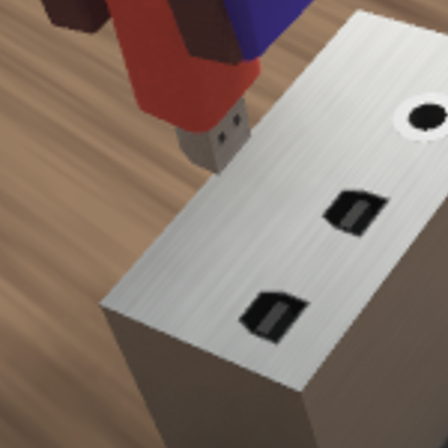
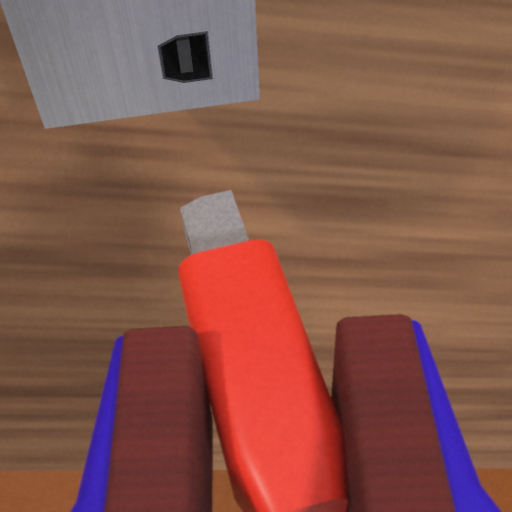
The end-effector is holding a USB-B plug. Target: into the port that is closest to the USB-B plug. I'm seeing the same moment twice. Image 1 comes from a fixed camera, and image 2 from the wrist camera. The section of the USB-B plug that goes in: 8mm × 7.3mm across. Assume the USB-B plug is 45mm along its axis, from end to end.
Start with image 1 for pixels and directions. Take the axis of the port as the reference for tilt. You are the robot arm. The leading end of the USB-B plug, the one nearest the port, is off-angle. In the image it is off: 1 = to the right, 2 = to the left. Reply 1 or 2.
2

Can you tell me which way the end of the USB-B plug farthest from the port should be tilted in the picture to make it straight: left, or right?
Left

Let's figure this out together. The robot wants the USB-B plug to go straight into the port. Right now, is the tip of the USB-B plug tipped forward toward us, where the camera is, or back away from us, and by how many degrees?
Back away from us, 6 degrees.

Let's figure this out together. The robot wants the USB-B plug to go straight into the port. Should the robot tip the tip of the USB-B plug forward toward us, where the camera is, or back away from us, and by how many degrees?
Forward toward us, 6 degrees.

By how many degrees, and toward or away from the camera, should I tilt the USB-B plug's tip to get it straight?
6 degrees, toward the camera.
